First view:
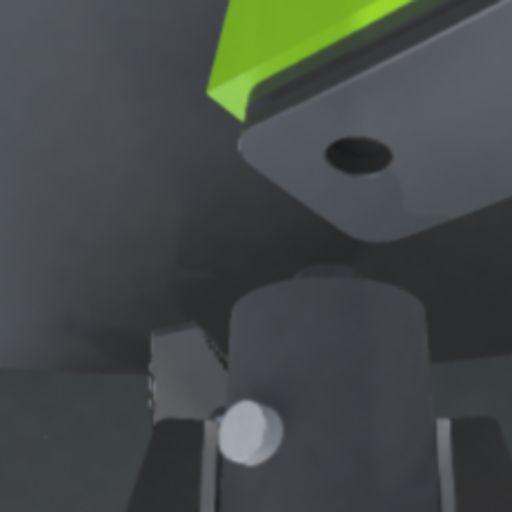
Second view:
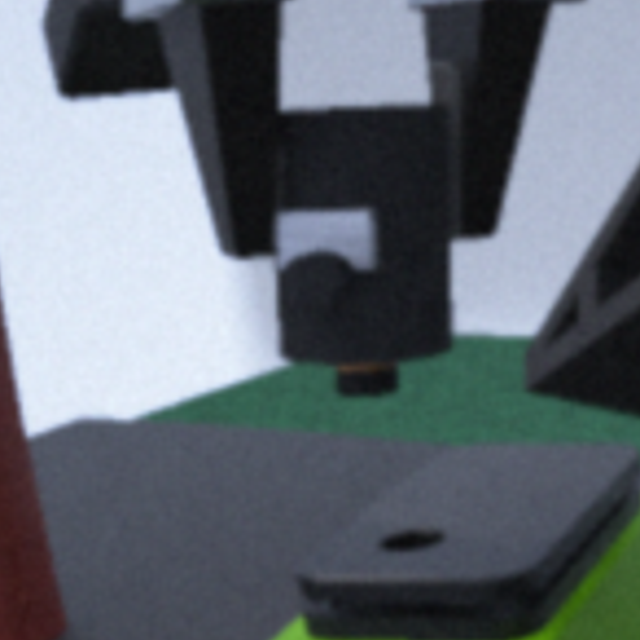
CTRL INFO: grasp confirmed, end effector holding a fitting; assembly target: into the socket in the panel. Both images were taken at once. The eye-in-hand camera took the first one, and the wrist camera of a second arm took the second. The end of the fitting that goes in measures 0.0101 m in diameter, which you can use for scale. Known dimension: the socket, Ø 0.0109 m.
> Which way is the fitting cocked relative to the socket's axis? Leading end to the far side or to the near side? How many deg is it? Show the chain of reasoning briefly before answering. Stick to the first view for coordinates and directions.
If it were straight, the fitting would be seen about 61° from end-on
It's seen about 63° from end-on
Its tail end leans 63 - 61 = 2° to the far side, so its leading end points to the near side
Answer: Near side, 2 degrees
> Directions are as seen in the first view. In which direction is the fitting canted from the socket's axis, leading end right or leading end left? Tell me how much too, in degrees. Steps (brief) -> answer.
Leading end at (327, 279)
30 mm back along its center line: (329, 475)
If it were straight, that would be at (306, 473)
The difference has a component of 22.7 px right
At about 7.91 px/mm, that's 22.7 / 7.91 = 2.9 mm
Its tail end leans asin(2.9 / 30) = 6° that way, so its leading end points left
Answer: Left, 6 degrees
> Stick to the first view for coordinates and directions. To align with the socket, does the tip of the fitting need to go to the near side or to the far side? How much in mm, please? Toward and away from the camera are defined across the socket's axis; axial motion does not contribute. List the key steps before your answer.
The first view: leading end at (327, 279), socket at (358, 158)
The second view: leading end at (367, 391), socket at (412, 539)
Let g be the gap along the axis, d the offset away from the first view's camera, and s the offset to the right in the first view
s ≈ -3.0 mm
In the first view it looks 18.3 mm out along the axis: 0.8 g + 0.6 d + 0.01 s = 18.3
In the second view it looks 24.2 mm out along the axis: 0.95 g - 0.28 d + 0.12 s = 24.2
Solving: g = 25.0 mm, d = -2.8 mm
Answer: Far side, 2.8 mm
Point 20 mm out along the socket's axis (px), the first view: (350, 261)
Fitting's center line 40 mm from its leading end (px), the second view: (360, 138)
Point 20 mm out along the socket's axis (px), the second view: (396, 420)
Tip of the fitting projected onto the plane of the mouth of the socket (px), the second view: (388, 540)
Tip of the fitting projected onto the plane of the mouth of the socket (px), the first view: (341, 146)
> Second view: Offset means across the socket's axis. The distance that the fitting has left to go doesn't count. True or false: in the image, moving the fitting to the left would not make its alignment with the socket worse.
False
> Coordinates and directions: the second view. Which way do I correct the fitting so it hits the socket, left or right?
right
